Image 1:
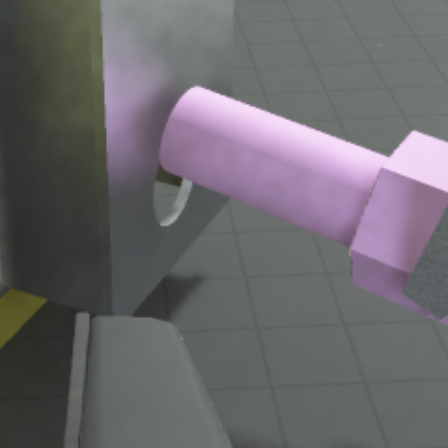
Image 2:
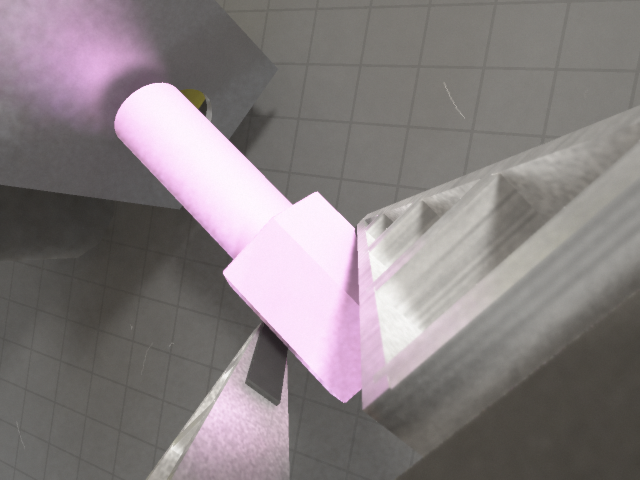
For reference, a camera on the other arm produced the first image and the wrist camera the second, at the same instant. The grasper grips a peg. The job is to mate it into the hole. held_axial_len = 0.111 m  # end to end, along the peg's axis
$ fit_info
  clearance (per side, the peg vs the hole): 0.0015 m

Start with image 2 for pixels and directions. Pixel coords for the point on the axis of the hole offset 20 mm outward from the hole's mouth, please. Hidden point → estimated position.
(214, 153)
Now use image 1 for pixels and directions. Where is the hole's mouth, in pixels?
(175, 178)
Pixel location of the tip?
(183, 129)
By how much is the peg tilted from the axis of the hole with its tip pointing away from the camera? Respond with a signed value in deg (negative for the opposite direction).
0
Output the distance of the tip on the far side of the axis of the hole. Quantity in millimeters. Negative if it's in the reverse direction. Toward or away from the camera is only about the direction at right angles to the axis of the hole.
-10.9
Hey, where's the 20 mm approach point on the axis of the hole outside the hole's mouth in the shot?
(236, 193)
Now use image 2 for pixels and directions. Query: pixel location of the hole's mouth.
(181, 123)
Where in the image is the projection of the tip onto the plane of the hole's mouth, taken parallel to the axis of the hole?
(144, 110)
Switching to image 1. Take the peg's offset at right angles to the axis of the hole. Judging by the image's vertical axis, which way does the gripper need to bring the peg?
Down
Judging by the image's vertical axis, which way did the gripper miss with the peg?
Up
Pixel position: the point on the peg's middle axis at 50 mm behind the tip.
(342, 192)
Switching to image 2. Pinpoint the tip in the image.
(150, 115)
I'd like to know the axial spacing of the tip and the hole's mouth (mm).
3.4 mm
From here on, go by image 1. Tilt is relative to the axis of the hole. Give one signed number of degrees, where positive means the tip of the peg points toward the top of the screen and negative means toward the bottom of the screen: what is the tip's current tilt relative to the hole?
8
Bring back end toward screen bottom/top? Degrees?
Toward screen top, 8°
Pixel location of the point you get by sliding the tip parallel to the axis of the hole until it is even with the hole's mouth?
(172, 126)
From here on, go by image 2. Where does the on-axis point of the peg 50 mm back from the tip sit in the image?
(247, 215)
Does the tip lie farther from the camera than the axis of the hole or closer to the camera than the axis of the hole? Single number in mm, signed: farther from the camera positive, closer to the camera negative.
-17.4
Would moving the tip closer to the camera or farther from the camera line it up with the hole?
Farther
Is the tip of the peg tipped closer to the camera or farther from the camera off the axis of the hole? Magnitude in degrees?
Closer, 8°
